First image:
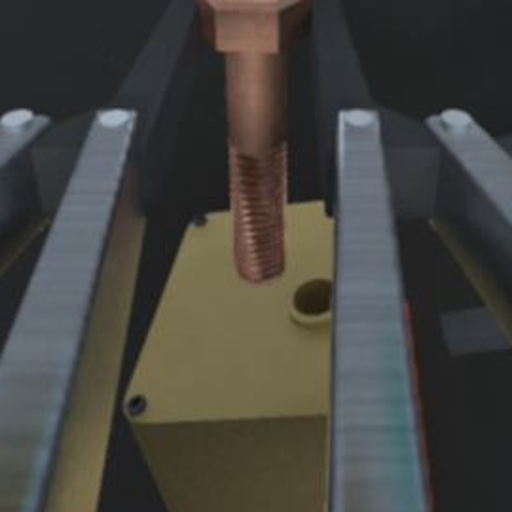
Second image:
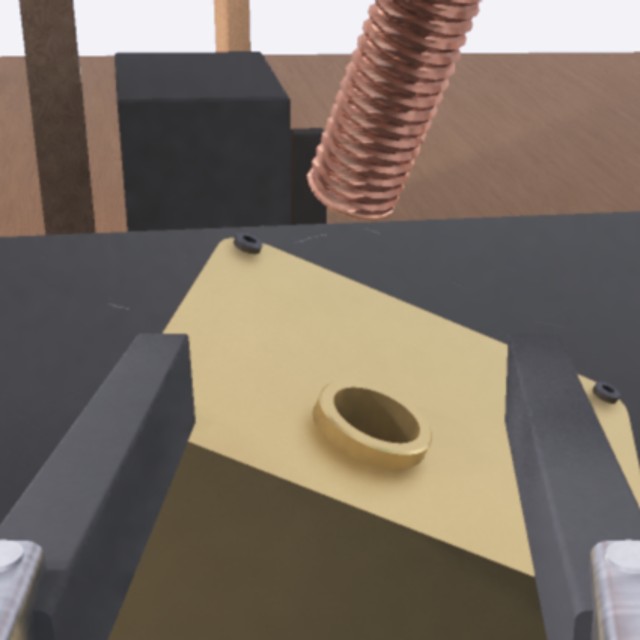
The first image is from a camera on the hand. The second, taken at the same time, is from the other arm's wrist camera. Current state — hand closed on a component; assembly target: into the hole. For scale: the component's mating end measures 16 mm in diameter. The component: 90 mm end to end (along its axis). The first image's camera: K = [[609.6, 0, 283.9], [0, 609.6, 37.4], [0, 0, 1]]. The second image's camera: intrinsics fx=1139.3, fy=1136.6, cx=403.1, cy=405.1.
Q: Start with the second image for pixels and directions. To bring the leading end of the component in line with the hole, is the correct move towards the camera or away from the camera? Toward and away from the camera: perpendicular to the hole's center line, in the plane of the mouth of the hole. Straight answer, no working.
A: Towards
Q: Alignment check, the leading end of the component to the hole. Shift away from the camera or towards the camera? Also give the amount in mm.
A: 8 mm towards
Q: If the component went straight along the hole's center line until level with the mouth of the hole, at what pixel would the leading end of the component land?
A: [285, 350]
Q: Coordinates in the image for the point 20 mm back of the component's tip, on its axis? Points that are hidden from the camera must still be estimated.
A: [390, 92]
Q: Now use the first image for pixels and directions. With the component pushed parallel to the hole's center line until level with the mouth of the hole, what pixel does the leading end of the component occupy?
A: [283, 345]
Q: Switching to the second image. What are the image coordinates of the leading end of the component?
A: [350, 193]
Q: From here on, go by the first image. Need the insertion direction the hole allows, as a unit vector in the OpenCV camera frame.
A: [0.21, 0.91, 0.36]
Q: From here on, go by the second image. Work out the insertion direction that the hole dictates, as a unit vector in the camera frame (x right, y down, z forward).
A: [-0.39, 0.80, 0.46]
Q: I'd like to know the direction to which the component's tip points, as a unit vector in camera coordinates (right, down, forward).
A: [-0.35, 0.69, 0.64]
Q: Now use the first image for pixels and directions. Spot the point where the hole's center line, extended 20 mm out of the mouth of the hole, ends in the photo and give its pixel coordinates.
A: [304, 251]
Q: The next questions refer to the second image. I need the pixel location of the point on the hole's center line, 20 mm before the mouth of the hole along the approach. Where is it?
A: [421, 321]
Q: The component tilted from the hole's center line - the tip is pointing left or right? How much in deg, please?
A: 0 degrees
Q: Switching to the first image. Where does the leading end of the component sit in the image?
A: [260, 267]
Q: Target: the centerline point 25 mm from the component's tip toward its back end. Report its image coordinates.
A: [258, 200]
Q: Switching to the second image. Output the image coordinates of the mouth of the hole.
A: [377, 414]
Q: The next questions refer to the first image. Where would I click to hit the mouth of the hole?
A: [315, 296]
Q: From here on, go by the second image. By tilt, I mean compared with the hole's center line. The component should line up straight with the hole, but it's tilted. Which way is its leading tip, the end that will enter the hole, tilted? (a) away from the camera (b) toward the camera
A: a
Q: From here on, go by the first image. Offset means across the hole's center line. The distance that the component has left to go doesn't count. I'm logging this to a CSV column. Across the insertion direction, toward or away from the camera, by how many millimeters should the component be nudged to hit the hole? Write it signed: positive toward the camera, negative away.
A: -15
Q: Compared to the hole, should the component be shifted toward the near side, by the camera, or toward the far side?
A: Toward the far side, 15 mm.
